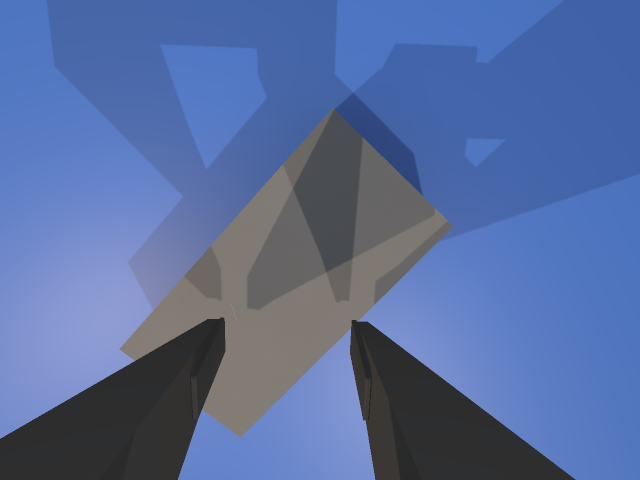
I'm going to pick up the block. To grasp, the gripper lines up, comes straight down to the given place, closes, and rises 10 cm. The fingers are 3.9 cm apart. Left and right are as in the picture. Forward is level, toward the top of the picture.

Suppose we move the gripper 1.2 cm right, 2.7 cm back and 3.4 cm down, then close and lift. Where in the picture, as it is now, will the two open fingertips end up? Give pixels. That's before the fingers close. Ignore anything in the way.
[275, 356] and [369, 357]

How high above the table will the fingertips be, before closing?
1.3 cm

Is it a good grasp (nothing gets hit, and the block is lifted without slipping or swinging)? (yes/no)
no

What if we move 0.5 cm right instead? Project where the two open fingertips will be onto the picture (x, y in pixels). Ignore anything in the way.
[240, 334] and [365, 336]

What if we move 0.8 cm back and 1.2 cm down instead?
[233, 337] and [346, 339]

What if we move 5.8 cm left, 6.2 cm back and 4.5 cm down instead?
[126, 413] and [212, 414]

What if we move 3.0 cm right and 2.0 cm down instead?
[320, 306] and [427, 308]

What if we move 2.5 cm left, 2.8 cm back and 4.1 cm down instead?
[190, 349] and [281, 350]

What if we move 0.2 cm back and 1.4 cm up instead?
[215, 365] and [355, 366]
